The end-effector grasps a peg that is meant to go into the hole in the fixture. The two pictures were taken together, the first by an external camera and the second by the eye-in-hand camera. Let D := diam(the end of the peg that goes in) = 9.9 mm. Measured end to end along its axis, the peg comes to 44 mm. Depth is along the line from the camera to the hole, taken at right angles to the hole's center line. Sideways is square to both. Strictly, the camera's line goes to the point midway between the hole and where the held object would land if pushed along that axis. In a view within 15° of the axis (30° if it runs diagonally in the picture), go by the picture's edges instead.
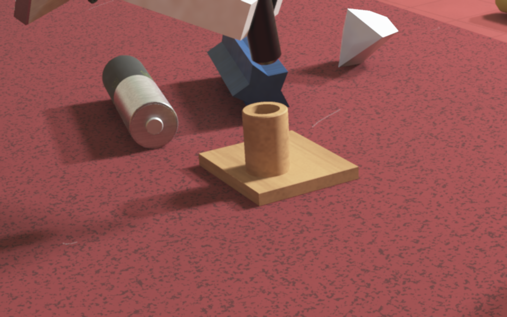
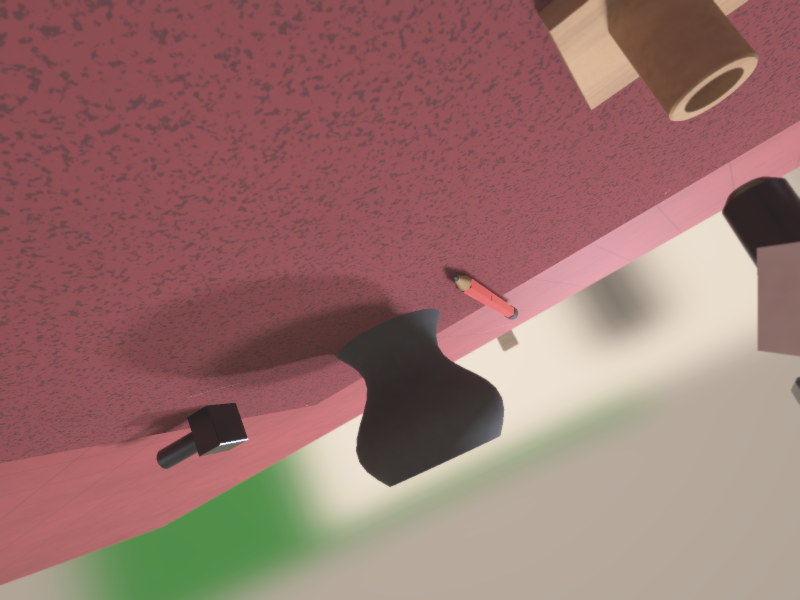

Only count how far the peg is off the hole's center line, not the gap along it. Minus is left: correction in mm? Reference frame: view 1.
-1.7 mm
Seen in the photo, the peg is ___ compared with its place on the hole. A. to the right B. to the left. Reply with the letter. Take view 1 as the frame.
A
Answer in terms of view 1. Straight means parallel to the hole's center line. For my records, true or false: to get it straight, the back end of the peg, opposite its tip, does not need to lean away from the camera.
False
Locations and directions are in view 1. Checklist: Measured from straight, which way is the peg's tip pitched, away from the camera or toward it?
The tip is pitched 7° away from the camera.
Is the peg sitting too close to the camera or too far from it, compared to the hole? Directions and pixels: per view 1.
Too close
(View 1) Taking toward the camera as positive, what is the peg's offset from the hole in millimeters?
4.2 mm
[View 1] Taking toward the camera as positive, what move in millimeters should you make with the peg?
-4.2 mm
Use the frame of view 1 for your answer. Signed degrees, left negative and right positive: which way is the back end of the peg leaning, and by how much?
-7°
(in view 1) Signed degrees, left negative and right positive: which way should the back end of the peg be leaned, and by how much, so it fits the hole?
+7°
